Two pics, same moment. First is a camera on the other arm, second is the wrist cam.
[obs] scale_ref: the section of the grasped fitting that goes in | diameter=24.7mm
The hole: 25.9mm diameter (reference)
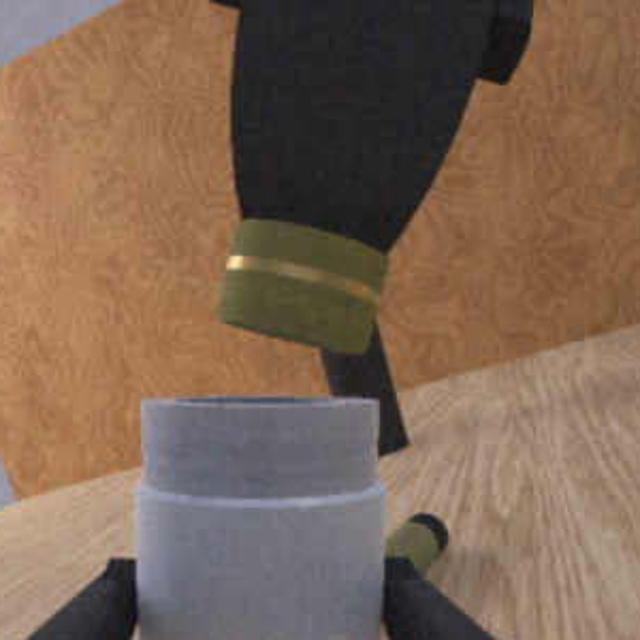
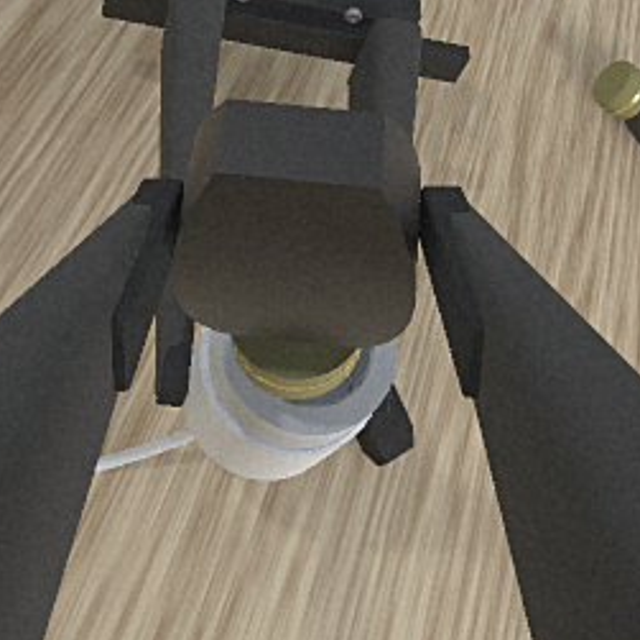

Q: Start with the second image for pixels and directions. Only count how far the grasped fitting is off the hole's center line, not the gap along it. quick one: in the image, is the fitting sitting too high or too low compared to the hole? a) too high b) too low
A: b

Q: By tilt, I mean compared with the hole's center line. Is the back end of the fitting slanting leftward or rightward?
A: It slants leftward.

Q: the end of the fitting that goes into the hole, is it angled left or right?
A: right
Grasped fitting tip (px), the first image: [290, 338]
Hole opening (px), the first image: [260, 400]
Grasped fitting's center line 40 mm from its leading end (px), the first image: [353, 74]
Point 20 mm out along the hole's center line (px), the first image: [260, 268]
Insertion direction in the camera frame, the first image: [0.00, 0.98, 0.19]
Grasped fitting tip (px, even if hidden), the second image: [297, 334]
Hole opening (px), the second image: [310, 338]
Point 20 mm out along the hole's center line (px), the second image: [337, 306]
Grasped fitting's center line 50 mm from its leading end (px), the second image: [300, 226]
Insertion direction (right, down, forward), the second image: [-0.26, 0.49, 0.83]
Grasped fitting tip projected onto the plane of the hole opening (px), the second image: [285, 348]
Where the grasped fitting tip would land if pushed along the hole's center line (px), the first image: [290, 399]
